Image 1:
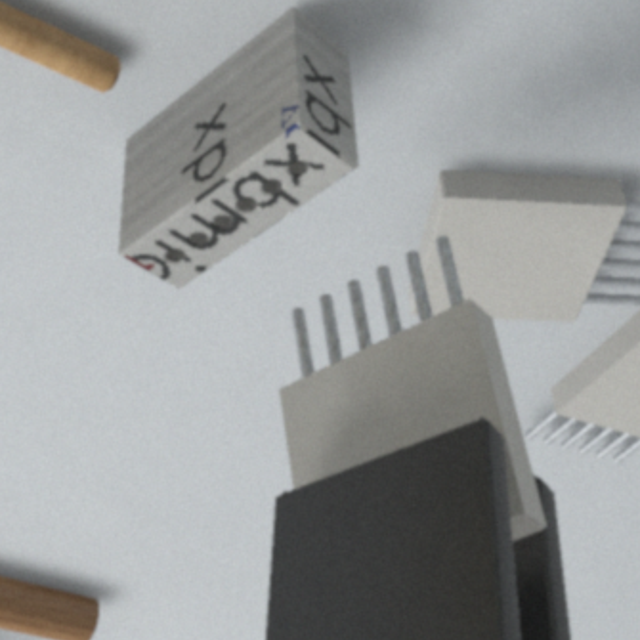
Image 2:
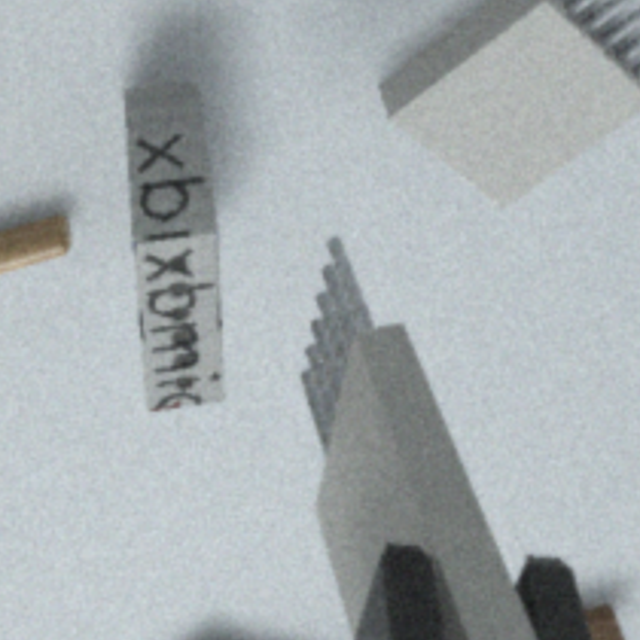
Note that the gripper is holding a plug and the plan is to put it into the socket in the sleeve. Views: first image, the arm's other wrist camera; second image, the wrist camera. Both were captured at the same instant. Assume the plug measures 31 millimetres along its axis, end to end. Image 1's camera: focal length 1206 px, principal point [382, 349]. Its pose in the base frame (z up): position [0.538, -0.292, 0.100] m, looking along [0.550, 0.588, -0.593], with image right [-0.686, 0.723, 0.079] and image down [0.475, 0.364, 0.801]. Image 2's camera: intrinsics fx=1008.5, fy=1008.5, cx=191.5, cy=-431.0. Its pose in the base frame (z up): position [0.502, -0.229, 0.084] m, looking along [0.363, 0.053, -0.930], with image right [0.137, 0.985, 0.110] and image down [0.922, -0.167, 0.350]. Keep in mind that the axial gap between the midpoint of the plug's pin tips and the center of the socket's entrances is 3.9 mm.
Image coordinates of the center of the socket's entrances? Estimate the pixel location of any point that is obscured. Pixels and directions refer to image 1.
[235, 214]

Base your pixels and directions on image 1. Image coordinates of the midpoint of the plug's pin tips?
[367, 276]

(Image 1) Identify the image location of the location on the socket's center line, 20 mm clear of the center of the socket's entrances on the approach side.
[236, 379]

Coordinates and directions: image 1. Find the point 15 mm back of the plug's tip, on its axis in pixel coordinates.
[393, 404]

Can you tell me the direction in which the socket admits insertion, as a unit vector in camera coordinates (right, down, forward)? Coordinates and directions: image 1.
[-0.08, -0.80, 0.59]

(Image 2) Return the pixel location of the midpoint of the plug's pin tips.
[319, 309]

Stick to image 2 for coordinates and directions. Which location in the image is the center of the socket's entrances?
[181, 326]

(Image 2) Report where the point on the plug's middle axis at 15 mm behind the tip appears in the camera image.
[384, 495]

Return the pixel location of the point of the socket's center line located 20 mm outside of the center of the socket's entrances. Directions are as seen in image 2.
[205, 586]

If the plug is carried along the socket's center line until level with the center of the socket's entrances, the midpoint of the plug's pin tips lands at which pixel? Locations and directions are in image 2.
[310, 268]

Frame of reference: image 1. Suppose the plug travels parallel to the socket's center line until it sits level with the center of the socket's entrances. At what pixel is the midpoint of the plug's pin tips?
[365, 247]

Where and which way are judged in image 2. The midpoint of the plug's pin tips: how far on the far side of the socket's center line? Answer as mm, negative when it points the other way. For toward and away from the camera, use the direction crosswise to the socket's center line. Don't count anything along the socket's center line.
-4.6

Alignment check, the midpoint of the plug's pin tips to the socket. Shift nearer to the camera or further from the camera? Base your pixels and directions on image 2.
Further

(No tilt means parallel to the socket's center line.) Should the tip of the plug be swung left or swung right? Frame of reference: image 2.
It should be swung right.

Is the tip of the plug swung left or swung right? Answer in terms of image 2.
It's swung left.

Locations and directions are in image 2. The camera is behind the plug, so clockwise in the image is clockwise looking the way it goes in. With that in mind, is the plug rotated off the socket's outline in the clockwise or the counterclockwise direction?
It's rotated off in the clockwise direction.

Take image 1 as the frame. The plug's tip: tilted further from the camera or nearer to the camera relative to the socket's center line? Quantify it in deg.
Nearer, 5°
